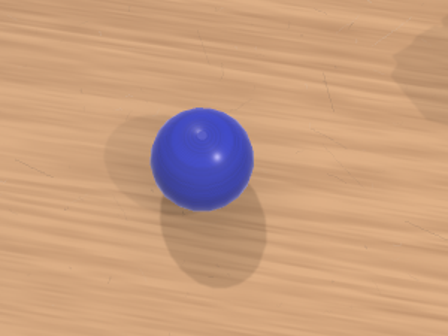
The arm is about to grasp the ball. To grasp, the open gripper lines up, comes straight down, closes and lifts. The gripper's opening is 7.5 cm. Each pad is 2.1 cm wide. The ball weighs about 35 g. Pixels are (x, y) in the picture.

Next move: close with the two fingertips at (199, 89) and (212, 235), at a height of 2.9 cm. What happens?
It's held firmly, and lifts cleanly.
